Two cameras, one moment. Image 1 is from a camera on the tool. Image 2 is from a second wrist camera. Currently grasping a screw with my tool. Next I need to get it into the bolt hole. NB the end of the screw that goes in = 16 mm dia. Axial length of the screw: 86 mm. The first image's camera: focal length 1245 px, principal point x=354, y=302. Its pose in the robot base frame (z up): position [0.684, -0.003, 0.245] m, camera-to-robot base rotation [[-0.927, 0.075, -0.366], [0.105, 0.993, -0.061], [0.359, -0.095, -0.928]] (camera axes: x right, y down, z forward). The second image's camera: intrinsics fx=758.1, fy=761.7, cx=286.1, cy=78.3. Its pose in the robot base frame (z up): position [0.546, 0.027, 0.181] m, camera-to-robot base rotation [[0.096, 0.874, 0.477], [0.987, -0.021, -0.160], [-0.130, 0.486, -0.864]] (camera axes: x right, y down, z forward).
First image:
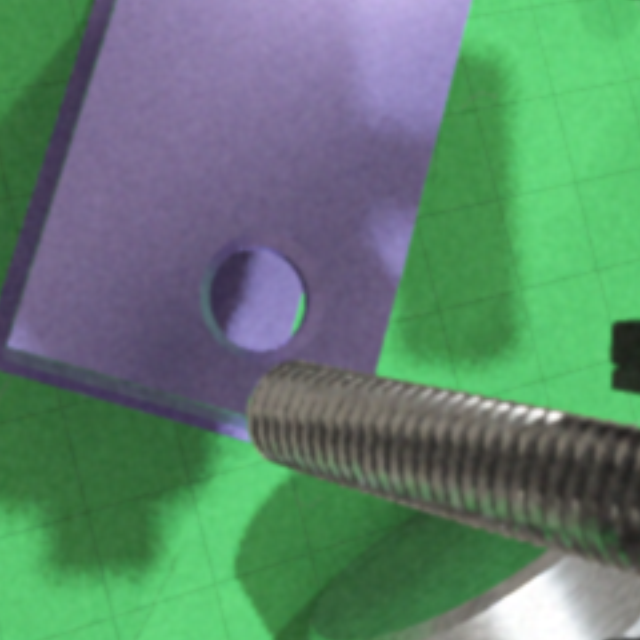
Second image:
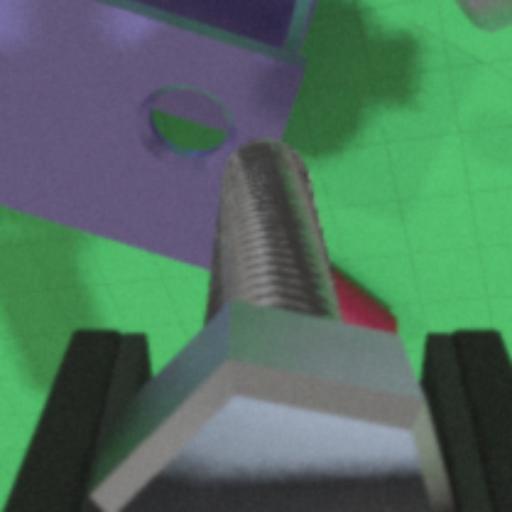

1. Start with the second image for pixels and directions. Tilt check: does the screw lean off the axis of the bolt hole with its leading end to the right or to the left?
left
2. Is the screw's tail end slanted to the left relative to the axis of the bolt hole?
no
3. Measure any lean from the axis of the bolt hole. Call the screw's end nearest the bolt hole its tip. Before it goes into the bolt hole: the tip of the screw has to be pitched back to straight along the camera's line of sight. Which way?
Toward the lens
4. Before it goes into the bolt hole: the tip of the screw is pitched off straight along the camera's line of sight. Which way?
Away from the lens
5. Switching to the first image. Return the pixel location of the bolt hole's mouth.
x=263, y=297
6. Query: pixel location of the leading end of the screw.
x=287, y=412
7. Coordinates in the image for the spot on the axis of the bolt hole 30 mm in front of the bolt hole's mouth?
x=328, y=275
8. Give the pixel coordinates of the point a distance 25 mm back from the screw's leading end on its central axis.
x=402, y=441
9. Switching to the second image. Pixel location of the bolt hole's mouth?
x=186, y=129
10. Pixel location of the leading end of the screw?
x=265, y=178
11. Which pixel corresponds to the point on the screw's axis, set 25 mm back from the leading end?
x=268, y=229
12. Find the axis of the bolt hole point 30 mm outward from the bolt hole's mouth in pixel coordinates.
x=141, y=228
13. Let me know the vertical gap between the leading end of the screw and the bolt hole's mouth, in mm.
13.3 mm
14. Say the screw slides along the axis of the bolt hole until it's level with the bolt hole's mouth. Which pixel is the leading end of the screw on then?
x=276, y=138
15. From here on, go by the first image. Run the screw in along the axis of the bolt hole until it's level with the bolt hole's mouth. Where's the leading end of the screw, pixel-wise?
x=261, y=413
